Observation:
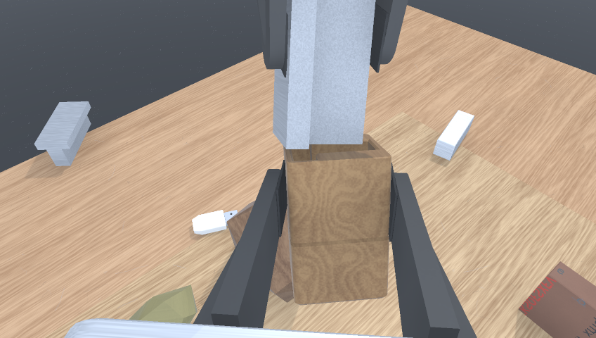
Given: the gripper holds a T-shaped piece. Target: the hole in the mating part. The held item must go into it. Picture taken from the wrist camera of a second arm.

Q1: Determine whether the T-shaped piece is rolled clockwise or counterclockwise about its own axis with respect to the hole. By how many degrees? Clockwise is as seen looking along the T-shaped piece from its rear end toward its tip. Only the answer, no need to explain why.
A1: Counterclockwise, 7.9 deg
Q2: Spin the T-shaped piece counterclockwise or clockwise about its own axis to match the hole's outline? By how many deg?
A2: Clockwise, 7.9 deg
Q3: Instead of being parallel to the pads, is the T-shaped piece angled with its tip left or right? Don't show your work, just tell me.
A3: Left
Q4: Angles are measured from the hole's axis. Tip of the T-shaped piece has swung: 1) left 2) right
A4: 1
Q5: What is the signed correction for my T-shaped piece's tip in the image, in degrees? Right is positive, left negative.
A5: 5.1°
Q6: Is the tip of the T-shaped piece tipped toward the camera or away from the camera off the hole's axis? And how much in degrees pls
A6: Toward, 2.5 deg
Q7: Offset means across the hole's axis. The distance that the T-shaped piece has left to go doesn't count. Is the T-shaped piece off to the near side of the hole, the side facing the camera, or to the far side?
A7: far
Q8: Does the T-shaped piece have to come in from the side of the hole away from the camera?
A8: Yes
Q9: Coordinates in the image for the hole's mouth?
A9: (332, 146)
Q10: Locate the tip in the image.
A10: (318, 140)
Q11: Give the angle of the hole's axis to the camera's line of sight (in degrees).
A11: 75.3 deg
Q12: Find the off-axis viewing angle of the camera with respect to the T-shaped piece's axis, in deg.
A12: 78.7 deg
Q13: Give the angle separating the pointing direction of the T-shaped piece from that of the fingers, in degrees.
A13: 21.4 deg
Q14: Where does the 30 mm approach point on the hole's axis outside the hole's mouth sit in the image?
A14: (330, 62)
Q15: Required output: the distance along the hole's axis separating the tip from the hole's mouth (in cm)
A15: 0.17 cm
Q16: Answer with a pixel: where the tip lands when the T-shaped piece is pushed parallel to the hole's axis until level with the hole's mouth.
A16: (318, 144)
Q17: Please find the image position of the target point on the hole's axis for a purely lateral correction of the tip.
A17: (332, 141)
